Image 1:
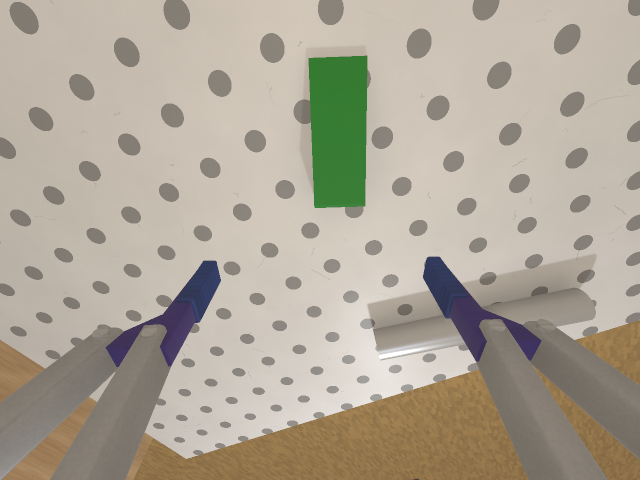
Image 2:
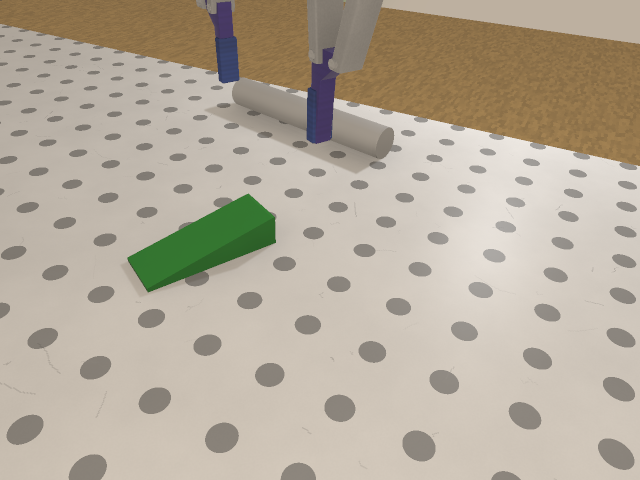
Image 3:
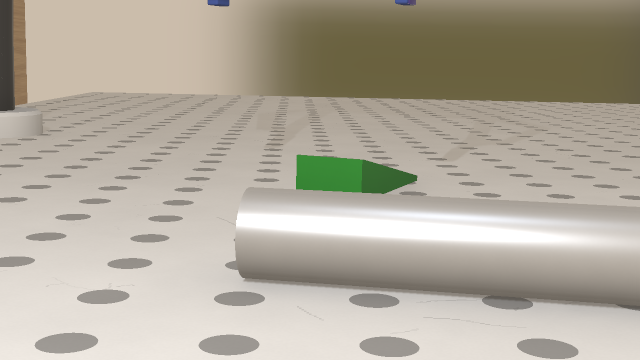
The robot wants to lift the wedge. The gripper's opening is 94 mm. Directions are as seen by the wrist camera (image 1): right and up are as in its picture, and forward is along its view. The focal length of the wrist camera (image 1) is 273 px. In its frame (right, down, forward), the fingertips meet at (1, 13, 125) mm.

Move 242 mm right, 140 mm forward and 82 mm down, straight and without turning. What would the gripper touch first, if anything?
The solid steel rod

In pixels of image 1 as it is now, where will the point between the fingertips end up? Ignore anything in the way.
(570, 338)

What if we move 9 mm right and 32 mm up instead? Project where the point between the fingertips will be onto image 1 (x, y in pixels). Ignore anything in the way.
(341, 198)

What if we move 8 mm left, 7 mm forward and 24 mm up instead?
(304, 218)

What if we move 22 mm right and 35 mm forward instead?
(359, 262)

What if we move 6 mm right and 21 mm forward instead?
(333, 265)
